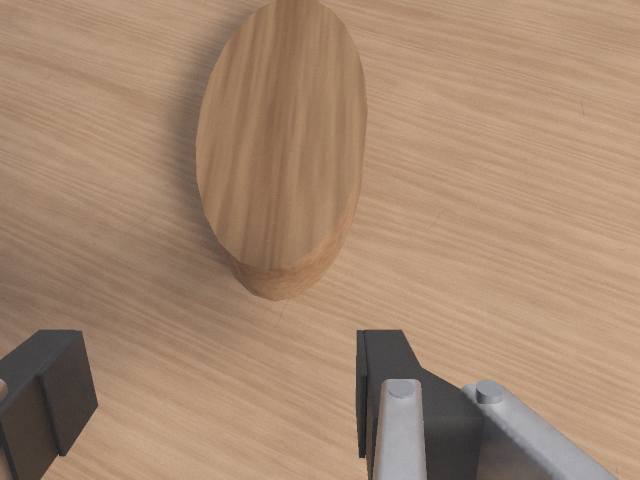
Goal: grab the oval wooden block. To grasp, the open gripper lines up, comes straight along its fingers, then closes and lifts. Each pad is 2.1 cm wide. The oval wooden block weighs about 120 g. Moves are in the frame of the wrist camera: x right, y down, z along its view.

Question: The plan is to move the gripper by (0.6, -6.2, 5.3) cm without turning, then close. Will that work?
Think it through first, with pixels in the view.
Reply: Open fingertips: (182, 144) and (362, 142)
Their height above the table: 4.4 cm
Way in: clear.
Between the pads: nothing. They close 1.0 cm to the side of it.
Answer: No.

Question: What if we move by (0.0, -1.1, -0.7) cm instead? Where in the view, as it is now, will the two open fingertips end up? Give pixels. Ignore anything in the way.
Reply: (75, 328) and (358, 327)

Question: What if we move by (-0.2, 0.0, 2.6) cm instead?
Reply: (124, 344) and (340, 344)

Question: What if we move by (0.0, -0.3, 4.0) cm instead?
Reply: (151, 324) and (347, 324)

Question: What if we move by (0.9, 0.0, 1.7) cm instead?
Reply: (156, 351) and (386, 351)
